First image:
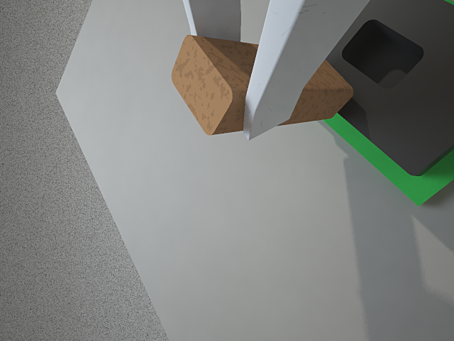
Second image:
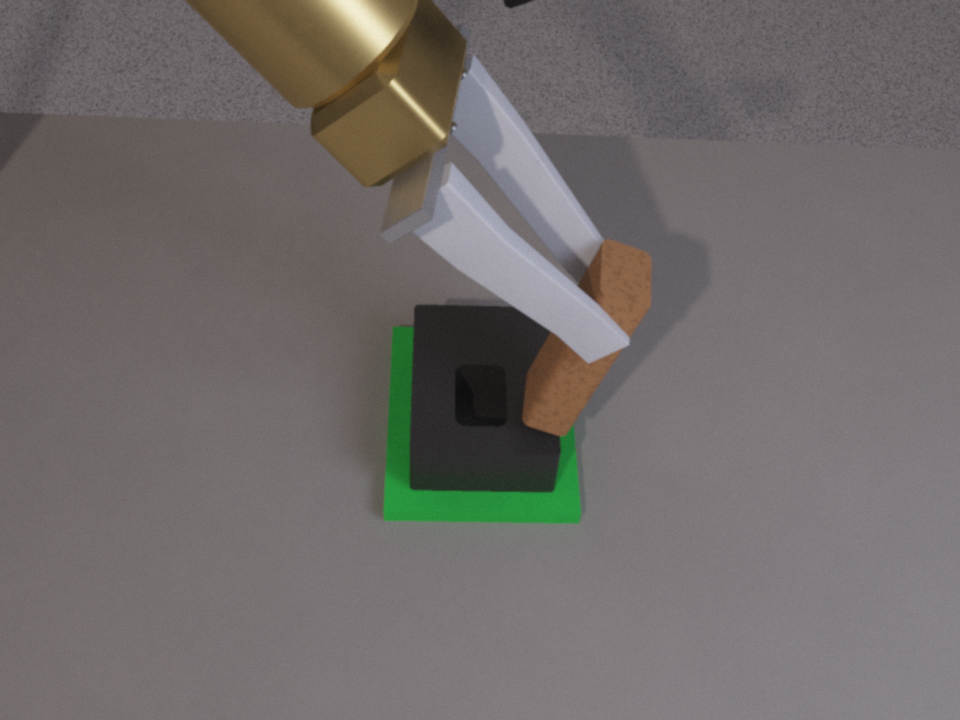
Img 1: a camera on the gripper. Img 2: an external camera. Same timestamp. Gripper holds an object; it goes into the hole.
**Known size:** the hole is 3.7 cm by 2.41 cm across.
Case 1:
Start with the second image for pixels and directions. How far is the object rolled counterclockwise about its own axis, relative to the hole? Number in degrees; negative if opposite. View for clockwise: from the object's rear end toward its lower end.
-7

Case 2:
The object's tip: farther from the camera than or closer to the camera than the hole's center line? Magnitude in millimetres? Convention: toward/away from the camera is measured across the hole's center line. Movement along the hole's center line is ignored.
closer, 6 mm

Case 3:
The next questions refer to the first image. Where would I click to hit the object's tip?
[321, 85]

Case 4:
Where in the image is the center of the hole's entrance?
[379, 53]

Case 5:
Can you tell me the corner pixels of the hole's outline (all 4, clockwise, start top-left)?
[370, 16], [429, 51], [389, 92], [337, 55]

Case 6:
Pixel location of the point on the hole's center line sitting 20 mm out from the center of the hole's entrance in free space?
[371, 38]

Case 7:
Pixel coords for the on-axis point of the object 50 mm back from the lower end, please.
[263, 85]

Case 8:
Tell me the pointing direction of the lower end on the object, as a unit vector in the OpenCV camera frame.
[0.74, -0.19, 0.64]

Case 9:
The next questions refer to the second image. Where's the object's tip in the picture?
[547, 402]

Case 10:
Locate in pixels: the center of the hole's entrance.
[480, 394]

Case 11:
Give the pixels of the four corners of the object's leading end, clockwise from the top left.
[527, 367], [571, 381], [567, 438], [521, 424]

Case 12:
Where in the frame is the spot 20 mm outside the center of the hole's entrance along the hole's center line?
[483, 367]

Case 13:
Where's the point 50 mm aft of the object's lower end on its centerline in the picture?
[590, 332]

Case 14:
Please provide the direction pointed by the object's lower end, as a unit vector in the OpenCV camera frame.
[-0.33, 0.63, 0.71]

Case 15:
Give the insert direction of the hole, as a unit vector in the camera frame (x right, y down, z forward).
[-0.05, 0.65, 0.76]

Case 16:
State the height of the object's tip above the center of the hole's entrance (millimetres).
8 mm

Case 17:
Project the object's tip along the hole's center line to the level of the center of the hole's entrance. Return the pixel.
[545, 412]

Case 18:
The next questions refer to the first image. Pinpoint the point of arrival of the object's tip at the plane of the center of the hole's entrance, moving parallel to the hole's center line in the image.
[326, 89]

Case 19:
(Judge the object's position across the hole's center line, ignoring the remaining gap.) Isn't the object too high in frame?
No
